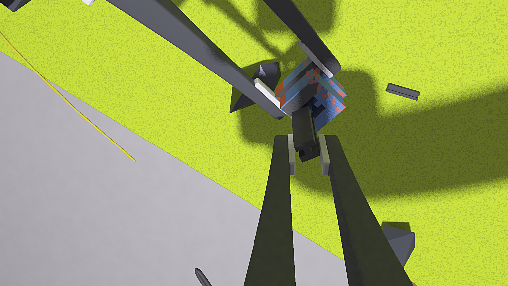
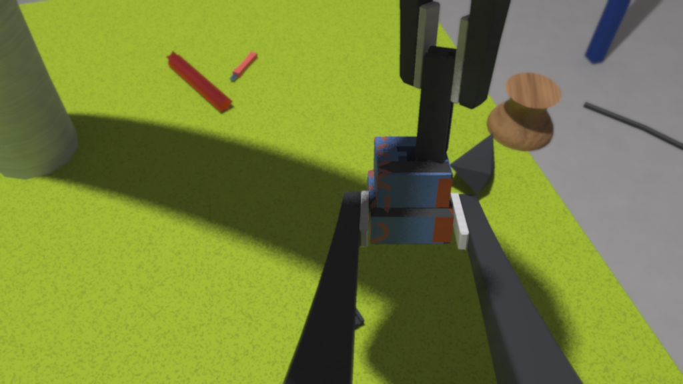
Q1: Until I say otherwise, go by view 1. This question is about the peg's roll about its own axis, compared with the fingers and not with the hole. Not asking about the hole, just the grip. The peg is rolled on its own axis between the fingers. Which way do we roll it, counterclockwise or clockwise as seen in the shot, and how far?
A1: Clockwise, 25°
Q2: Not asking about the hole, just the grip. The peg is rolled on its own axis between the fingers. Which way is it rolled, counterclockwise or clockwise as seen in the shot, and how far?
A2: Counterclockwise, 25°
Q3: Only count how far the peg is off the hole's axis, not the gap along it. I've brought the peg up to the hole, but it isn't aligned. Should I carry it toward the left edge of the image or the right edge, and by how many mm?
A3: The right edge, 4.4 mm
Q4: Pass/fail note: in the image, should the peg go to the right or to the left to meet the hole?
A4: To the right
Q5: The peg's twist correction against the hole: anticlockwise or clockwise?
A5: The twist correction is anticlockwise.
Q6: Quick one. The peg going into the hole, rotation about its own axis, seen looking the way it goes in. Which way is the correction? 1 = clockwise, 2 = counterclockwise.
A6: 2
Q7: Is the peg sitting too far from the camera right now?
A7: Yes
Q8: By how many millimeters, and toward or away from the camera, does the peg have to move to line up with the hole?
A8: 2.7 mm toward the camera.
